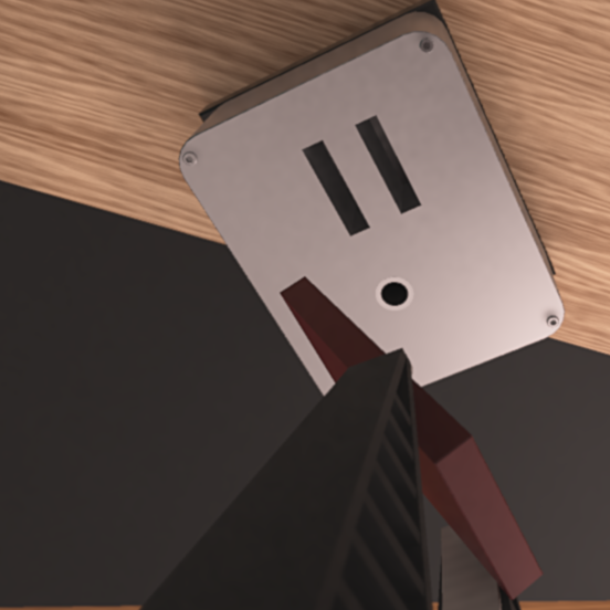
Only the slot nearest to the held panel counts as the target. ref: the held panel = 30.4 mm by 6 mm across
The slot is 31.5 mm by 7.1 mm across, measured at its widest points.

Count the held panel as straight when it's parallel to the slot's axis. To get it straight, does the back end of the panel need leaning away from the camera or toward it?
Away from the camera
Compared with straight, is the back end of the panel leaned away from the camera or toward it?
Toward the camera
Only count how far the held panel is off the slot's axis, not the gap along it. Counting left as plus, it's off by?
-6.1 mm
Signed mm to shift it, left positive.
6.1 mm
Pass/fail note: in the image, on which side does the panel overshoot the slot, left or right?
Right
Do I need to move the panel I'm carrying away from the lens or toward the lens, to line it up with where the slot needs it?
I need to move it toward the lens.
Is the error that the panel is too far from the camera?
Yes
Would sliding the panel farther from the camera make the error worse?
Yes
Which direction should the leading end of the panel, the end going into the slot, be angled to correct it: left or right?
right
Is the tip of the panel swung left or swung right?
It's swung left.
